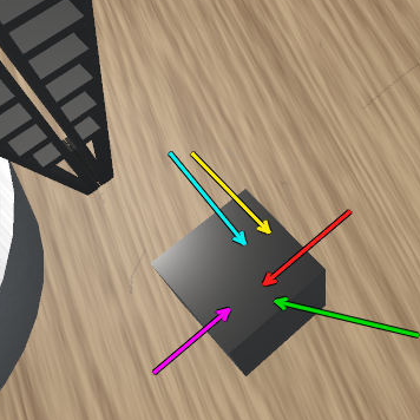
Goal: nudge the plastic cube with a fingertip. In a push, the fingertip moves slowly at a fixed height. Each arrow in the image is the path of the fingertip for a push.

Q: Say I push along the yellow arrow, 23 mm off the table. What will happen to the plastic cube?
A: It slides, and turns clockwise by about 20° (seen from above).
